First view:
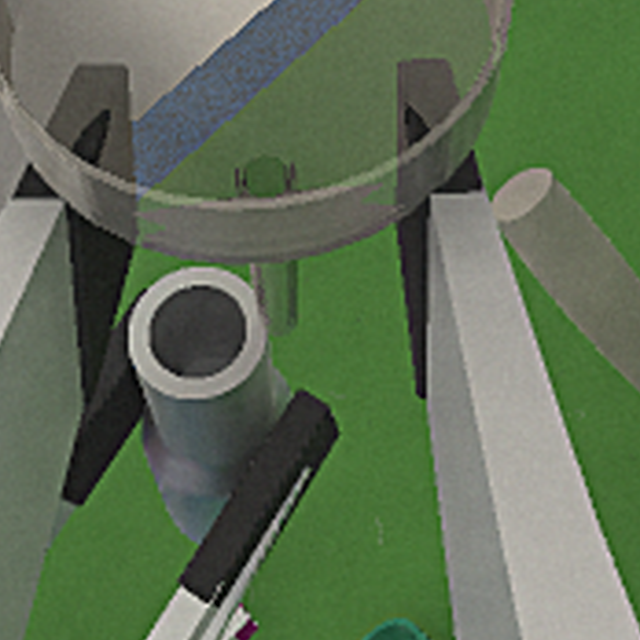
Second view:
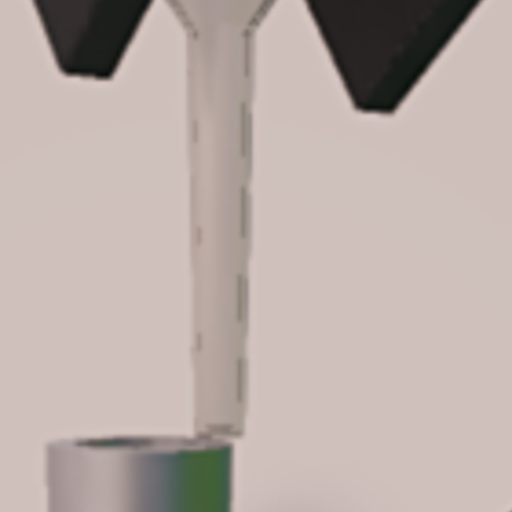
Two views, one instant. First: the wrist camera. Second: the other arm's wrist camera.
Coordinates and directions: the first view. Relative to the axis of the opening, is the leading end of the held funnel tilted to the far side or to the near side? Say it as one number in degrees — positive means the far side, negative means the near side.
0
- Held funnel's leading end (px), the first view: [278, 316]
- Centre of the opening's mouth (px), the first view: [197, 330]
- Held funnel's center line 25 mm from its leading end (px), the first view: [271, 237]
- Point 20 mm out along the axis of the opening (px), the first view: [183, 270]
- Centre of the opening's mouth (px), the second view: [139, 442]
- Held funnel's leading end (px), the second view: [219, 435]
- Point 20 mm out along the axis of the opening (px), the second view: [137, 237]
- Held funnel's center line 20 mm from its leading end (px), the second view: [220, 241]
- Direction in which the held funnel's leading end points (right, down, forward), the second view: [0.00, 0.98, 0.19]
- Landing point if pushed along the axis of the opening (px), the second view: [219, 436]
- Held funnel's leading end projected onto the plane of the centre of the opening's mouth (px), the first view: [278, 317]
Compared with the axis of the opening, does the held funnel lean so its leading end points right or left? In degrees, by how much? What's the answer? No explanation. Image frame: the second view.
0°
